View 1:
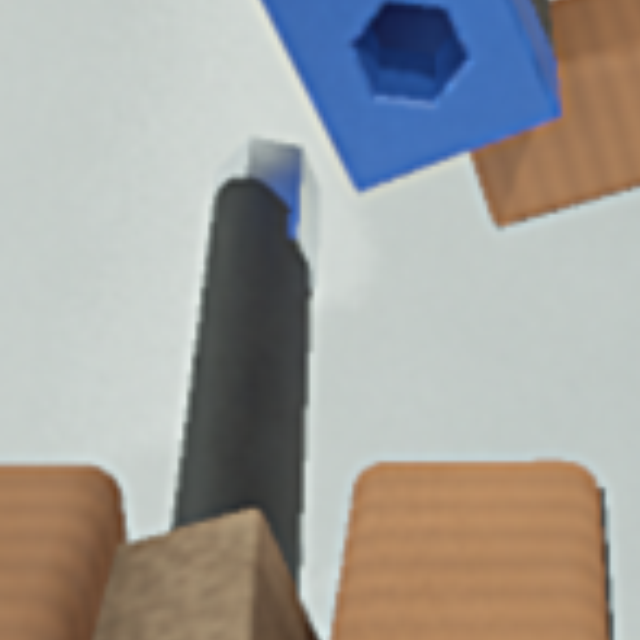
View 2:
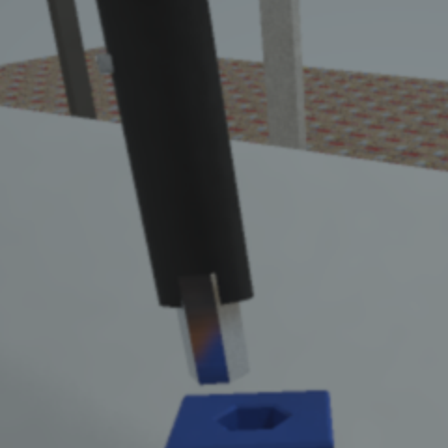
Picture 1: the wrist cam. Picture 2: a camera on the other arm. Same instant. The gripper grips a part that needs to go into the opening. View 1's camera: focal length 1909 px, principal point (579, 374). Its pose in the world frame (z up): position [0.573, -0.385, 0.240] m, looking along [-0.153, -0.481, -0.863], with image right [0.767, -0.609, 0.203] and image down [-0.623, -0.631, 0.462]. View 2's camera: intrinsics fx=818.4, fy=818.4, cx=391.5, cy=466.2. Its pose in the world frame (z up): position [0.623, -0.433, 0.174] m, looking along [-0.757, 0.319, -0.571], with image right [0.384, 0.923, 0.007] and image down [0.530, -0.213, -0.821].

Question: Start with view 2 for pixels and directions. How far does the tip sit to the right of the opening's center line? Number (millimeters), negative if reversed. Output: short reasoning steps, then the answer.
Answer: Tip at (220, 375), opening at (252, 416)
Gap along the axis ≈ 0.4 mm
Pushed straight in, it lands at (220, 378)
Its miss has a component of 28.6 px to the left
Scale that way ≈ 10.7 px/mm
Offset = 28.6 / 10.7 = 2.7 mm
Answer: -2.7
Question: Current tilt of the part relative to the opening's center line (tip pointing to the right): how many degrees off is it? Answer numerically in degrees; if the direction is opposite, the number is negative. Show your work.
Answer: Tip at (220, 375)
30 mm back along its center line: (159, 39)
If it were straight, that would be at (186, 38)
The difference has a component of 27.2 px to the left
At about 12.19 px/mm, that's 27.2 / 12.19 = 2.2 mm
Its tail end leans asin(2.2 / 30) = 4° that way, so its tip points to the right
Answer: 4
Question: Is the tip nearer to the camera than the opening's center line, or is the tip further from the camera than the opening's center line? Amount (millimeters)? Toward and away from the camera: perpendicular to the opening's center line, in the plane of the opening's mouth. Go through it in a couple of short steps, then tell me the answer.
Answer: View 2: tip at (220, 375), opening at (252, 416)
View 1: tip at (268, 178), opening at (410, 54)
Let g be the gap along the axis, d the offset away from view 2's camera, and s the offset to the right in view 2
s ≈ -2.7 mm
In view 2 it looks 4.4 mm out along the axis: 0.93 g + 0.37 d + 0.01 s = 4.4
In view 1 it looks -7.8 mm across the axis (right is positive): -0.84 d - 0.54 s = -7.8
Solving: g = 0.4 mm, d = 11.0 mm
Answer: Further, 11.0 mm
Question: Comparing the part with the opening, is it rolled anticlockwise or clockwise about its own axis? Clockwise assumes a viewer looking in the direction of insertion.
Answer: Clockwise
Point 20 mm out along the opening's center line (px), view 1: (400, 212)
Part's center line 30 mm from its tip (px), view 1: (241, 500)
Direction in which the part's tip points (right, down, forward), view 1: [-0.09, -0.57, 0.82]
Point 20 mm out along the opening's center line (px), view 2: (233, 180)
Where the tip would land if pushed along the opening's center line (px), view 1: (269, 175)
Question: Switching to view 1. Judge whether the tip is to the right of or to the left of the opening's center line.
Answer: Left
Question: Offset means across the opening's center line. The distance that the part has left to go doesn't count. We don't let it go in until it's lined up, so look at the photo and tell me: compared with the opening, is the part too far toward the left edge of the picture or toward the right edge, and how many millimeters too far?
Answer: Toward the left edge, 7.0 mm
